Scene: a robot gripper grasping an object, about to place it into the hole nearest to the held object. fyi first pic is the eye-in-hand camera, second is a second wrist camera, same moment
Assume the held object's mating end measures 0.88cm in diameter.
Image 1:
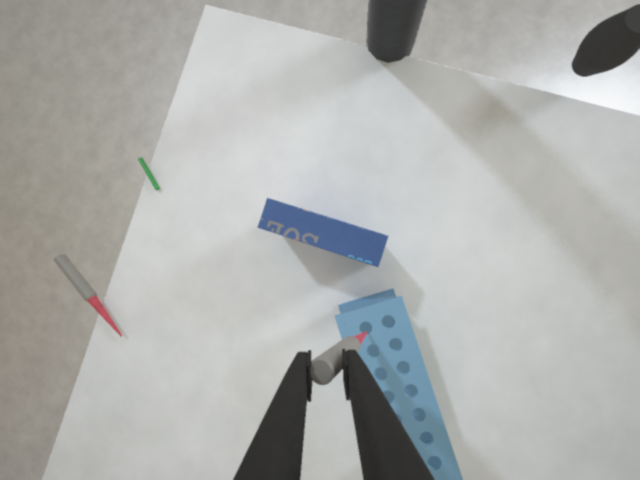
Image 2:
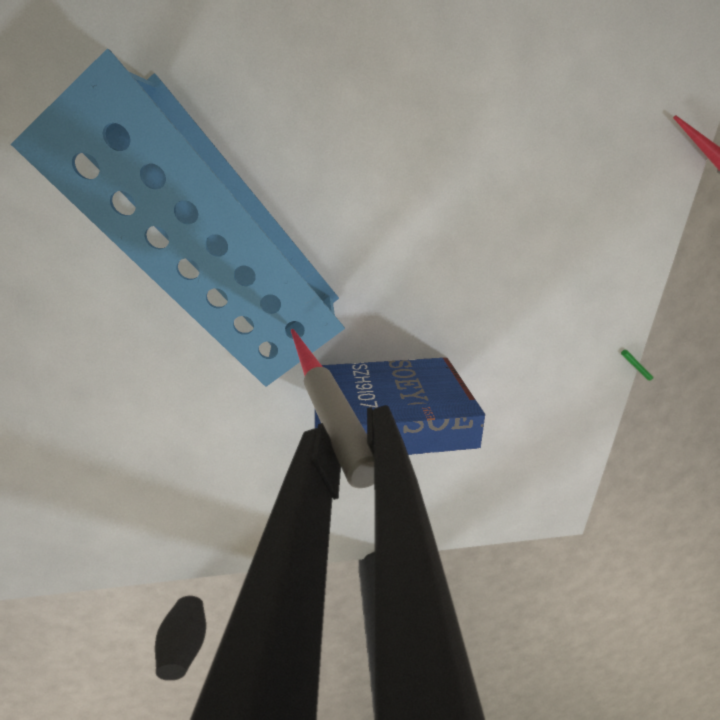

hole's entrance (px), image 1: x=365, y=328
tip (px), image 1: x=366, y=332
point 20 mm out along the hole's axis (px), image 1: x=366, y=335
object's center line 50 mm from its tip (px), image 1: x=350, y=345
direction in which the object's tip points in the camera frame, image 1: [0.32, 0.13, 0.94]
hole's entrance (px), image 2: x=294, y=330
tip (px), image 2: x=292, y=330
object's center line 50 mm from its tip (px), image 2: x=317, y=379
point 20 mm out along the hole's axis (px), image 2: x=293, y=346
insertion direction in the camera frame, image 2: [-0.14, -0.44, 0.89]
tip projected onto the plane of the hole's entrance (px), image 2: x=292, y=326
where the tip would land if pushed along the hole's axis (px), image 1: x=366, y=330
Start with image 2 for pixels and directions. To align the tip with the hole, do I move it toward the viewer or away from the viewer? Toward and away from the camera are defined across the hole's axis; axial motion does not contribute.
away
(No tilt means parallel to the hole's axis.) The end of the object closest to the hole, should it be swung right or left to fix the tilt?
It should be swung right.
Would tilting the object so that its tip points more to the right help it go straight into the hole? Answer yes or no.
yes
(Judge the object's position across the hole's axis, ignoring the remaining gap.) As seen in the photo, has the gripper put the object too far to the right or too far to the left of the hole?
It has put it too far to the left.
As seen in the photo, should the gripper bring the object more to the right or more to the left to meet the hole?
It should bring it more to the right.
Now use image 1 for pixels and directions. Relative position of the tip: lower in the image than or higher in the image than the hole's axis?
lower
